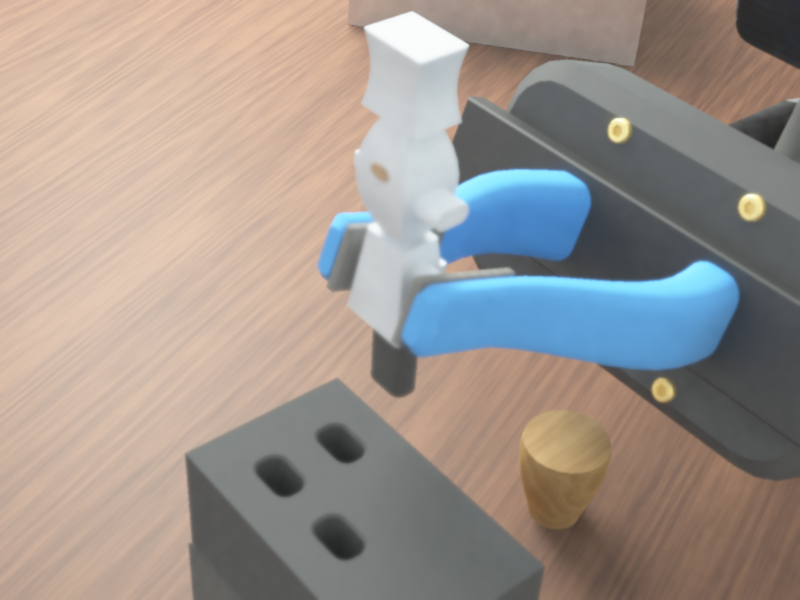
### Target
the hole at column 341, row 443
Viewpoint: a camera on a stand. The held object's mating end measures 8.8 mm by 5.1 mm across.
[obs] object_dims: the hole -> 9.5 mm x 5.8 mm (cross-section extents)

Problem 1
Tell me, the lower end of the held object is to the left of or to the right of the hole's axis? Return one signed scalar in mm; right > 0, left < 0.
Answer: 9

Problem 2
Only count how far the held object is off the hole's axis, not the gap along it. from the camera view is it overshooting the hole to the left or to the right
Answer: to the right

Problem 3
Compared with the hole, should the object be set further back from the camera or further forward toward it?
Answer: Further forward

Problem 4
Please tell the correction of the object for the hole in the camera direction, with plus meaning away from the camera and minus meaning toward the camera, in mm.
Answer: -5 mm

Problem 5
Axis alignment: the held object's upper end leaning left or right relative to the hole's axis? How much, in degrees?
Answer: 0°
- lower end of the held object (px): (392, 381)
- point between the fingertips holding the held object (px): (370, 284)
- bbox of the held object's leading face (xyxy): [371, 366, 413, 397]
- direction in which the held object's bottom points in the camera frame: [-0.05, 0.77, 0.63]

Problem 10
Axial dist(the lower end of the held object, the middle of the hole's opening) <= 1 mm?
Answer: no
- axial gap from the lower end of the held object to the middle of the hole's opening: 10 mm
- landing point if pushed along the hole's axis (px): (389, 423)
